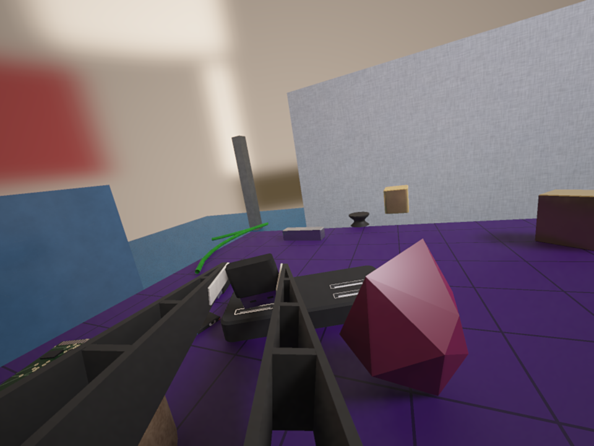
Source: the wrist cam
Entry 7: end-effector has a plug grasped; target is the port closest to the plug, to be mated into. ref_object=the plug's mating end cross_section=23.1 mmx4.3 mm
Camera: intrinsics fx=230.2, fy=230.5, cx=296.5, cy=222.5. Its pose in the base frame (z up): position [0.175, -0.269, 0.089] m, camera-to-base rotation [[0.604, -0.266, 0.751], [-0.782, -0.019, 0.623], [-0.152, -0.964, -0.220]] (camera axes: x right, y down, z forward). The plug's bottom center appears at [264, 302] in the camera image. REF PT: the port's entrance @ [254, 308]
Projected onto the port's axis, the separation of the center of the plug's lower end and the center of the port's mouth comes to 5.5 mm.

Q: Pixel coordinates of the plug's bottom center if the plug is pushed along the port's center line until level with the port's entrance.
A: [266, 310]

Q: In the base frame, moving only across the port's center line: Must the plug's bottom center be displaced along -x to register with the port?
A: yes

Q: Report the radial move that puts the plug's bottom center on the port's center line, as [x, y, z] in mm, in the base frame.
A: [-1.6, 8.1, 0.0]

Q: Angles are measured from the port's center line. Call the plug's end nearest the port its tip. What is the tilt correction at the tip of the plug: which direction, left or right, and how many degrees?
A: Left, 8°

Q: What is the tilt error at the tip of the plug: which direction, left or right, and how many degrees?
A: Right, 8°

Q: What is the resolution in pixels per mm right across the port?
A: 1.7

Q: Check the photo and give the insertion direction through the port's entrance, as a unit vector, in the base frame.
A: [0.00, 0.00, -1.00]

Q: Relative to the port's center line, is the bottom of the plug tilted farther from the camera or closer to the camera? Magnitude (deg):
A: farther, 7°

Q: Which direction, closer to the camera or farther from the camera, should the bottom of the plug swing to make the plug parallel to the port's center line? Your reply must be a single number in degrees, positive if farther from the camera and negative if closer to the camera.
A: -7

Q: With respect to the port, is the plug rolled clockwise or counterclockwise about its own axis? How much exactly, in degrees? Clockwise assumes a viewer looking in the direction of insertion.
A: clockwise, 3°

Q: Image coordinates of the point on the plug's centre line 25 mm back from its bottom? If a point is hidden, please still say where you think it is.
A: [250, 267]

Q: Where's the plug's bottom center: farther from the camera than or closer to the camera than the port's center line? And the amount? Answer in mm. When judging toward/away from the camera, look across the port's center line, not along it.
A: closer, 5.5 mm

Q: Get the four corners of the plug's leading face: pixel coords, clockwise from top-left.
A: [246, 304], [283, 295], [283, 300], [244, 309]

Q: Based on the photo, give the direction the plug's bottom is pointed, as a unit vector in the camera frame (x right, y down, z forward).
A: [0.25, 0.90, 0.37]

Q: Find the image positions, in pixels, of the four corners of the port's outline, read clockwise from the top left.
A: [236, 309], [274, 303], [273, 308], [234, 314]
